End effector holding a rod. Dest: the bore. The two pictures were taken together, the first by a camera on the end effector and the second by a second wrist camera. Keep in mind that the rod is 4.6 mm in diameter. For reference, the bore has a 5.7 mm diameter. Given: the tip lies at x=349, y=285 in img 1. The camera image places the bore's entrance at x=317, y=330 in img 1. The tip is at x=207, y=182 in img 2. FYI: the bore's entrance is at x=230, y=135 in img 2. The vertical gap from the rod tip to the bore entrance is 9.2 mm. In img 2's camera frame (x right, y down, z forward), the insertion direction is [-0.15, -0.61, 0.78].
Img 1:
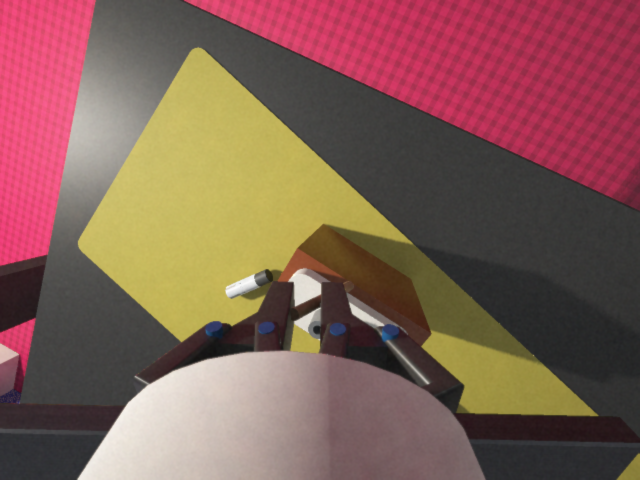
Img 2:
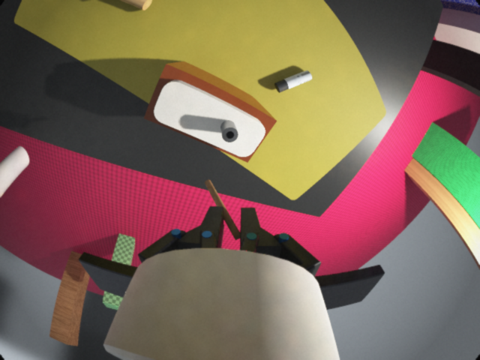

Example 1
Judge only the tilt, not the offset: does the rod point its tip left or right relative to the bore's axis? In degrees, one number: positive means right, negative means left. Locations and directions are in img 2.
-19
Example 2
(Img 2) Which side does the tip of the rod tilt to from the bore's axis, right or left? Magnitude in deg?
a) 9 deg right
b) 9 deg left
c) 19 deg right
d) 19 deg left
d
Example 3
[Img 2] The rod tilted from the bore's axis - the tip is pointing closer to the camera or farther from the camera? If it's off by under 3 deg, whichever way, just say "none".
closer
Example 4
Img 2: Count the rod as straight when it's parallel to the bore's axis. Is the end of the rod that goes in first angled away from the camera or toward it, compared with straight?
toward
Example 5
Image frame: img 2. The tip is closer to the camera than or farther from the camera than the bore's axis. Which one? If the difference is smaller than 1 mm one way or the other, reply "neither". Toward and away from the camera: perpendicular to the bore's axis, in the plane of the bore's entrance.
farther
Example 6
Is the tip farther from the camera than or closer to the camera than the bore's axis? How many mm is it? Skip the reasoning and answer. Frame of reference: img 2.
farther, 30.9 mm
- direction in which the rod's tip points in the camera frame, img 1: [0.49, -0.07, 0.87]
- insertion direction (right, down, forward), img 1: [0.18, -0.21, 0.96]
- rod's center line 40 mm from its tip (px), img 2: x=231, y=225
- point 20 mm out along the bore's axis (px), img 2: x=233, y=148
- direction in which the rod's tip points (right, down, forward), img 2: [-0.46, -0.64, 0.62]
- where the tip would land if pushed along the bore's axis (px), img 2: x=207, y=174
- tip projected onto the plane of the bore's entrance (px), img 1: x=350, y=279
